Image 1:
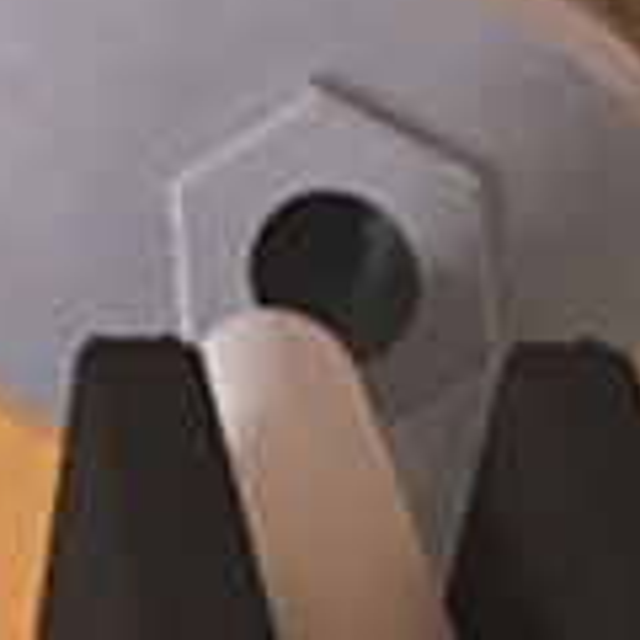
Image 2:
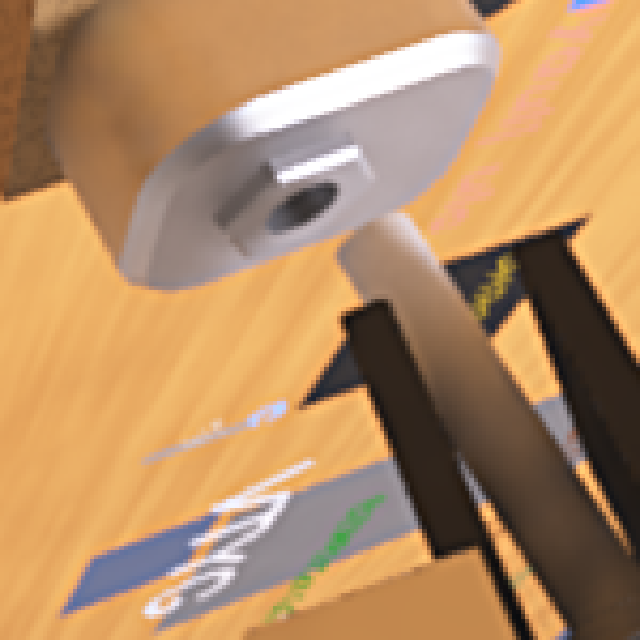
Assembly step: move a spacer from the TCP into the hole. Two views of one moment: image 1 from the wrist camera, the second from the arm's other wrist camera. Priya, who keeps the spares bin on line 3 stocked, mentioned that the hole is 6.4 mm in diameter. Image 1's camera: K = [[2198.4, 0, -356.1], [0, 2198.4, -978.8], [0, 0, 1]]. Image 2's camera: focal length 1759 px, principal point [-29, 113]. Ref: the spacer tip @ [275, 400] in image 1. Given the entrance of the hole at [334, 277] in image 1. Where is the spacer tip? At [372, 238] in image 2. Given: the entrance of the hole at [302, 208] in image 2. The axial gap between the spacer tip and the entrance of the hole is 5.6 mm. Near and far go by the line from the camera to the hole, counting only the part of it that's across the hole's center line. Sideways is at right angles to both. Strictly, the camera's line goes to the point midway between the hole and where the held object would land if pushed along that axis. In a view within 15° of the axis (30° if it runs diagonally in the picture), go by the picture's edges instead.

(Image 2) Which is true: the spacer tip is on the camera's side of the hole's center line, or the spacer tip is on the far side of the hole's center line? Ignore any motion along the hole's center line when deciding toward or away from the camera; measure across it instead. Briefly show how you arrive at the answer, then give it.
Image 2: leading end at [372, 238], hole at [302, 208]
Image 1: leading end at [275, 400], hole at [334, 277]
Let g be the gap along the axis, d the offset away from image 2's camera, and s the offset to the right in image 2
s ≈ 3.2 mm
In image 2 it looks 4.5 mm out along the axis: 0.93 g + 0.38 d = 4.5
In image 1 it looks 2.9 mm out along the axis: 0.4 g - 0.87 d - 0.3 s = 2.9
Solving: g = 5.6 mm, d = -1.9 mm
Final answer: camera's side
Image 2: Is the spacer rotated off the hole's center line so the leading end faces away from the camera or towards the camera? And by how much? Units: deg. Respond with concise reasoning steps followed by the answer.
If it were straight, the spacer would be seen about 70° from end-on
It's seen about 69° from end-on
Its rear end leans 70 - 69 = 1° towards the camera, so its leading end points away from the camera
Final answer: away, 1 degree
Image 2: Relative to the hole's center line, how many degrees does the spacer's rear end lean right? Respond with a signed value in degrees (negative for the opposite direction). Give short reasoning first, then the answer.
Leading end at [372, 238]
30 mm back along its center line: [609, 607]
If it were straight, that would be at [611, 608]
The difference has a component of 1.4 px left
At about 15.65 px/mm, that's 1.4 / 15.65 = 0.1 mm
Its rear end leans asin(0.1 / 30) = 0° that way
Final answer: 0
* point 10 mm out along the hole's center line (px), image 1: [386, 407]
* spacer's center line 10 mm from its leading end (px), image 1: [324, 564]
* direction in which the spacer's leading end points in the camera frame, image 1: [0.13, 0.10, 0.99]
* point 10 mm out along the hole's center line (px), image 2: [370, 316]
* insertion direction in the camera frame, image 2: [-0.40, -0.76, 0.50]
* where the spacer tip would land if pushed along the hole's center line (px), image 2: [333, 178]
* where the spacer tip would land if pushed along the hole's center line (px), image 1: [253, 327]
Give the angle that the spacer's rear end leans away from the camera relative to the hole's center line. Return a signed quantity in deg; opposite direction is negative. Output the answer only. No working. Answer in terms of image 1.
+1
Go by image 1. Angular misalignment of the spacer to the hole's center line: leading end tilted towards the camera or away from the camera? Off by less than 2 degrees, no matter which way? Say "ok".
ok
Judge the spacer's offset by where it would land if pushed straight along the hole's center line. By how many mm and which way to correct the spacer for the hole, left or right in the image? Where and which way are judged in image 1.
3.6 mm right
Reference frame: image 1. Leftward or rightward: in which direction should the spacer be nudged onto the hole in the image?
Rightward
